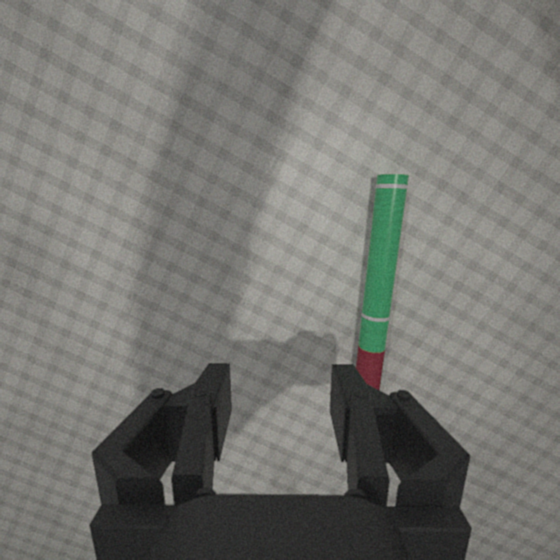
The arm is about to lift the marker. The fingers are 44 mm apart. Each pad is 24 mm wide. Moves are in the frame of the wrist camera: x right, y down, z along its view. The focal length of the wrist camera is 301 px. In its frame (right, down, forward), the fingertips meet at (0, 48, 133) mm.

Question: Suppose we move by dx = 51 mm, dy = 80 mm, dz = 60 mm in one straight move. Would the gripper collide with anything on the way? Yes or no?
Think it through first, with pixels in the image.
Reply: Path of the gripper's tip: (280, 387) to (359, 478)
Height above the table: 60 mm to 23 mm
Nothing is in the way.
Answer: No
